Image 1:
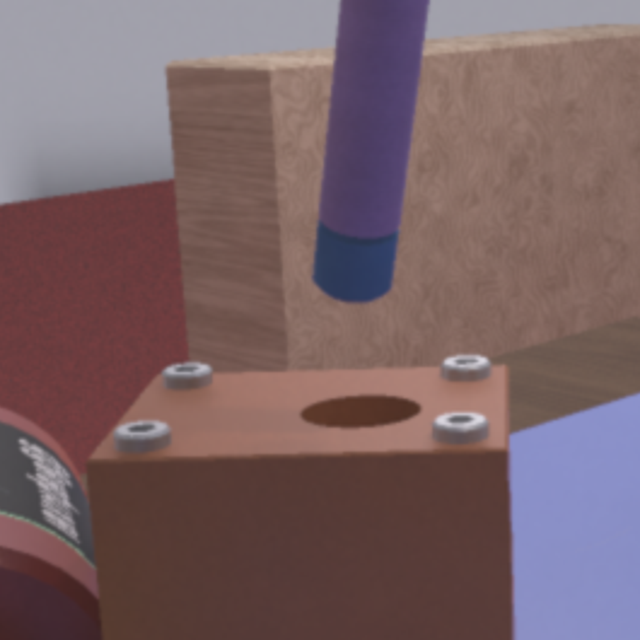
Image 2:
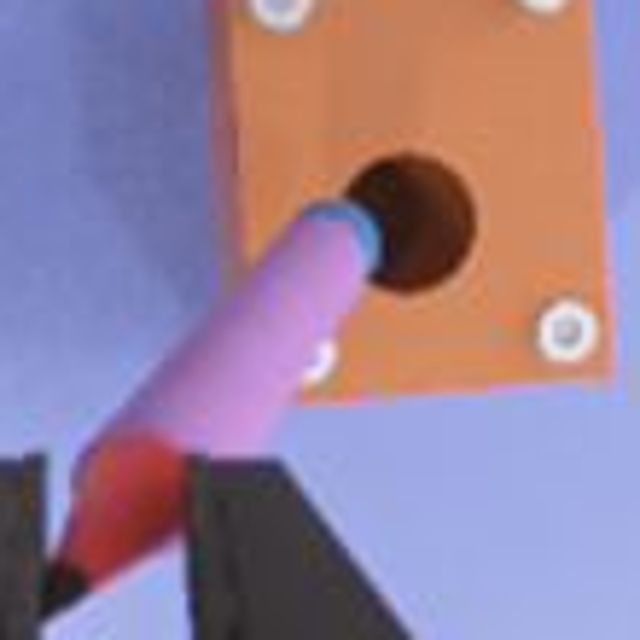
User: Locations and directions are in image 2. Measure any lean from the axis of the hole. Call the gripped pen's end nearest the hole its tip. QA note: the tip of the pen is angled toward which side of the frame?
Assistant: Right

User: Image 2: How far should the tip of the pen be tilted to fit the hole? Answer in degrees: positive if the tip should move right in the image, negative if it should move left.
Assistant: -16°

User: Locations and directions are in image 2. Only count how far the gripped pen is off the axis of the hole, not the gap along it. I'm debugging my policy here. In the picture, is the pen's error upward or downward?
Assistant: Downward

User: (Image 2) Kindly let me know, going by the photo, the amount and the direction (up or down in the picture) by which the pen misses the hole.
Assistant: Down, 1.3 mm

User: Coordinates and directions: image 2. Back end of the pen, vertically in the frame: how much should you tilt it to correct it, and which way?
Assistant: 11°, up

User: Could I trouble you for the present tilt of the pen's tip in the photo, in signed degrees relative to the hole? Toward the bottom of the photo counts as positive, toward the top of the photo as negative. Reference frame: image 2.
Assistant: -11°

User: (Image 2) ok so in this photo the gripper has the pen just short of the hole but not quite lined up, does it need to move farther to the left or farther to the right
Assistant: farther to the right
